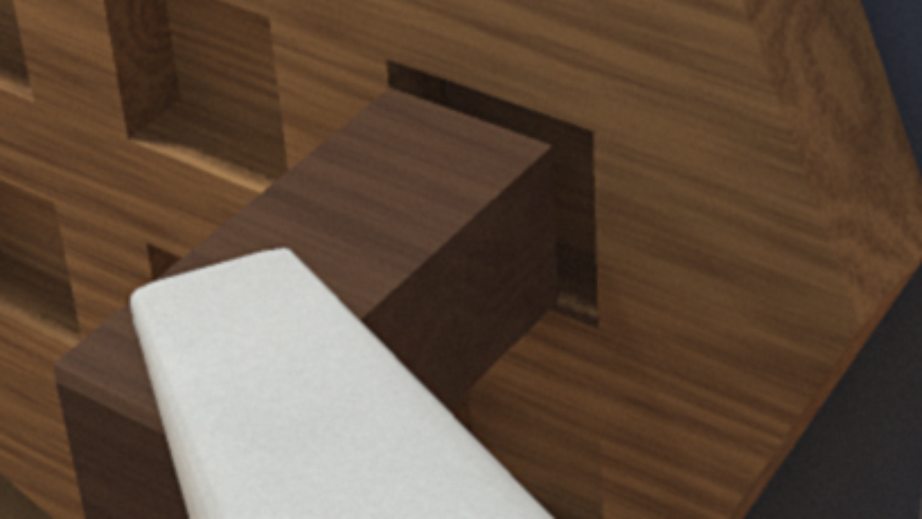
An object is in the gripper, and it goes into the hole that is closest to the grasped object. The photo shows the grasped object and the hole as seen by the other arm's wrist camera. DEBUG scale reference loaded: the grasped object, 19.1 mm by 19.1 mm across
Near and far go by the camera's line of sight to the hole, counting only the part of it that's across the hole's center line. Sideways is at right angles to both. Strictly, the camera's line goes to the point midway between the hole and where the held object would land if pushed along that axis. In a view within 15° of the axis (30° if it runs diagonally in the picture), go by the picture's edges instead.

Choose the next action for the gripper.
It's lined up and straight, so slide it straight in.
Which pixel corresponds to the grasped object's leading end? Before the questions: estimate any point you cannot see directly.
[479, 190]
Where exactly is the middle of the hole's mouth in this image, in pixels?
[492, 194]
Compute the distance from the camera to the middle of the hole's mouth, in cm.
23.0 cm
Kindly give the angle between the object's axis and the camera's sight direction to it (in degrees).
50
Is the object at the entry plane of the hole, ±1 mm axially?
Yes
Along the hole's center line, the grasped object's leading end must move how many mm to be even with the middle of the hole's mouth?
0.2 mm
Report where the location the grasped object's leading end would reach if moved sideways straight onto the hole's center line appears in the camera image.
[491, 195]
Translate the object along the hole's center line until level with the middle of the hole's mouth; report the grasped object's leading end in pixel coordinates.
[480, 189]
